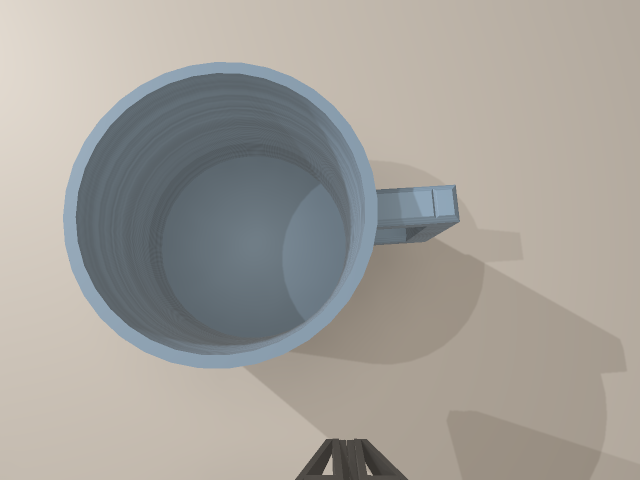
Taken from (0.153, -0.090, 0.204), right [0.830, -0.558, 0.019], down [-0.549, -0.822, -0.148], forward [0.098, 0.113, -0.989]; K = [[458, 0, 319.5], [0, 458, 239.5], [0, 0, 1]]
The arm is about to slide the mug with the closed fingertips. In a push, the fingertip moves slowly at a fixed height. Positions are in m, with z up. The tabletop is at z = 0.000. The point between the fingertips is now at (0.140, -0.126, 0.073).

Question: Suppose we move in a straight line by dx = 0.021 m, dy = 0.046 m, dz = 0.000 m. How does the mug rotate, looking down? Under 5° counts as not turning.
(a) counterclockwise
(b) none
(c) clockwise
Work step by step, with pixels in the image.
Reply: The push goes from (346, 445) to (315, 264).
In the image, it goes mostly up.
The center of mass is at (260, 233). Projected to the push's height, it's at (244, 210).
The push's line passes right of the center of mass.
Pushing up, right of the center of mass, turns it counterclockwise.
Answer: a

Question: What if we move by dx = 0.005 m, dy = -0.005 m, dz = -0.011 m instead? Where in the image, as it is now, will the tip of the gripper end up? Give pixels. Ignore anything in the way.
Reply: (366, 440)

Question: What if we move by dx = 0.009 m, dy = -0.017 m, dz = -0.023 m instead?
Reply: (395, 454)
